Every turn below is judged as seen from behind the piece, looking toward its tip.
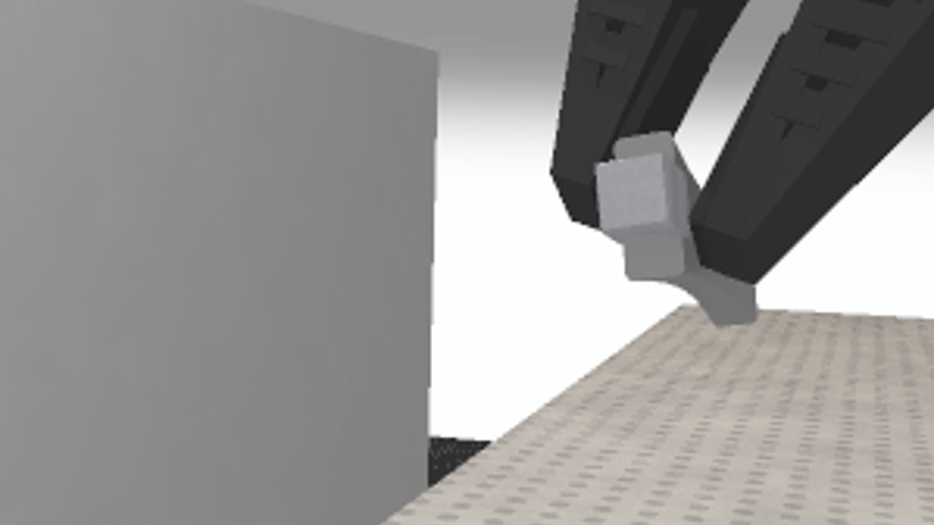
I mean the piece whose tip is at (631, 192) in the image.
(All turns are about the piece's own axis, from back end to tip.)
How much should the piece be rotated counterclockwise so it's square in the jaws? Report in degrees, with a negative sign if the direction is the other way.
27.5
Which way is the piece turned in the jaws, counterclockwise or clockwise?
Clockwise
